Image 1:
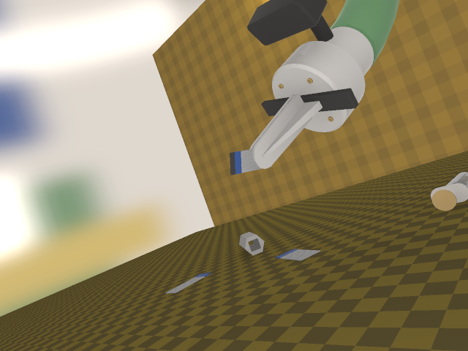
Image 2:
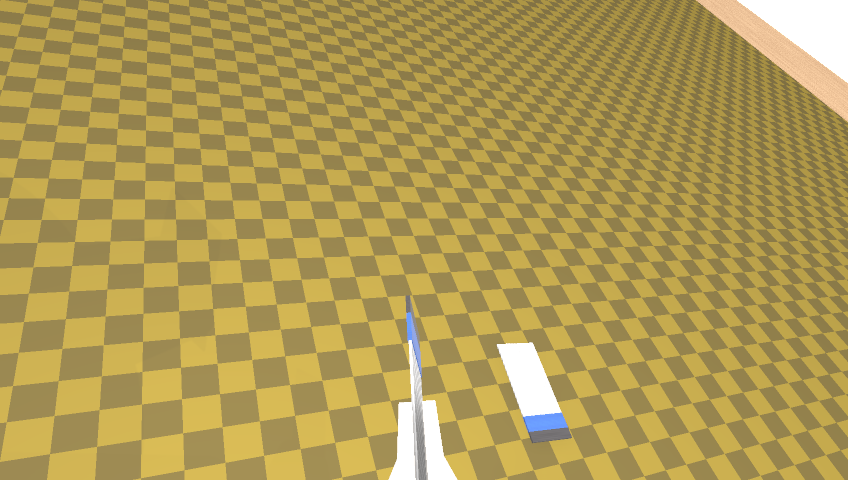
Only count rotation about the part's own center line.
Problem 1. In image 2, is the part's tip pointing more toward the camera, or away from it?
away
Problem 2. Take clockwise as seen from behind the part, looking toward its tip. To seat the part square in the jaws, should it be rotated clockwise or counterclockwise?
clockwise
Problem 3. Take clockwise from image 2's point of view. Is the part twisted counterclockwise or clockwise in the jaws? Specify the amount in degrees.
counterclockwise, 5°
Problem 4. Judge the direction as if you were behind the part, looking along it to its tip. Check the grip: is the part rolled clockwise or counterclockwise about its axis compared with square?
counterclockwise
